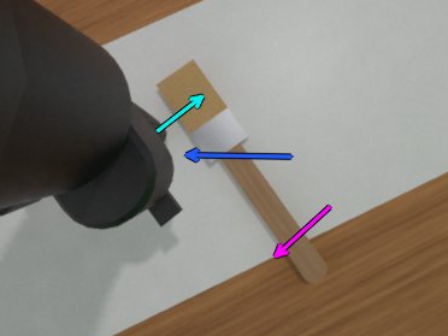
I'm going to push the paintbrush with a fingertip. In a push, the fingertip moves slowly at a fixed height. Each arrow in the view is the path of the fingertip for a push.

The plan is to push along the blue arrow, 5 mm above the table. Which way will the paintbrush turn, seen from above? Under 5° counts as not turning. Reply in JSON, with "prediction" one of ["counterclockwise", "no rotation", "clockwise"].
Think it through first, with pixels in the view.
The push goes from (290, 156) to (187, 155).
In the view, it goes mostly left.
The center of mass is at (235, 157).
The push's line passes through the center of mass.
Pushing left, through the center of mass, slides it with almost no turn.
Answer: {"prediction": "no rotation"}
